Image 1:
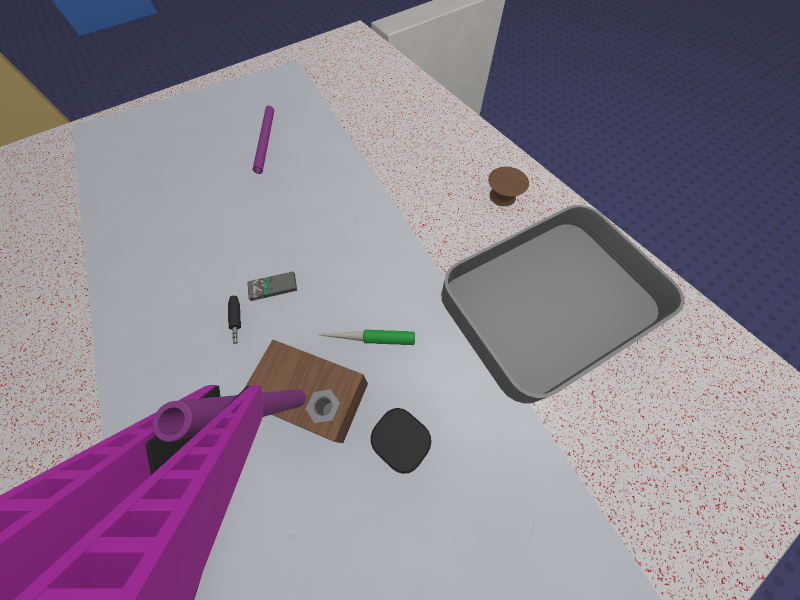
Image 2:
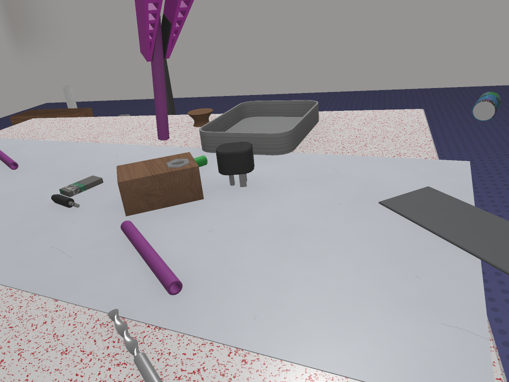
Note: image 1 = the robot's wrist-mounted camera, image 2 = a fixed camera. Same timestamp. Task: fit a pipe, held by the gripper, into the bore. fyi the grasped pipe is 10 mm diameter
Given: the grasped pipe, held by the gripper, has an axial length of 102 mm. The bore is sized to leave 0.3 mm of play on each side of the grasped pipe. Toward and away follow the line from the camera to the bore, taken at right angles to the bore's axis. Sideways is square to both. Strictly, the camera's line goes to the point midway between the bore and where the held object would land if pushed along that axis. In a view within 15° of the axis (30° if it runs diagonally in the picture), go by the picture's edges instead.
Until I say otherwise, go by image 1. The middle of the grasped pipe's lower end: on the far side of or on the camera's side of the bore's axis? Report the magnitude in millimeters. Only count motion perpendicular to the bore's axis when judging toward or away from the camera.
far side, 8 mm
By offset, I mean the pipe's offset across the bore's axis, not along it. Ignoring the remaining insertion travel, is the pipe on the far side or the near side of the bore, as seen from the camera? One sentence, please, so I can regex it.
It is on the far side.
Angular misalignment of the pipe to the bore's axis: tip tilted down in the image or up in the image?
up
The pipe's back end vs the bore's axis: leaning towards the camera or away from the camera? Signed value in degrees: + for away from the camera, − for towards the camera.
-6
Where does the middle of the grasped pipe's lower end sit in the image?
[297, 398]
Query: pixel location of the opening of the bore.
[322, 405]
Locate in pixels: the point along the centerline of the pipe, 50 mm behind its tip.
[259, 405]
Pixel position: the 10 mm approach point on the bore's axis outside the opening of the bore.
[319, 403]
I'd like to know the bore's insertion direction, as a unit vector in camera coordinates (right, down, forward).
[0.01, 0.44, 0.90]
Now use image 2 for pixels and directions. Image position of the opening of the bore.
[177, 162]
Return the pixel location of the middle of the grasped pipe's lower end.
[163, 137]
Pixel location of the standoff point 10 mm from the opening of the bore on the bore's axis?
[176, 152]
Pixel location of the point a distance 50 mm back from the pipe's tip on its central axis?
[159, 81]
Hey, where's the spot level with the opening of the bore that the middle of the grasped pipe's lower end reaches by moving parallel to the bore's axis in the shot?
[168, 165]
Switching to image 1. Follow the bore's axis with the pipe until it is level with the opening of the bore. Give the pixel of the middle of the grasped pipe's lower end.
[309, 404]
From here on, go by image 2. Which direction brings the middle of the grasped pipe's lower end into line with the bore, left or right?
right
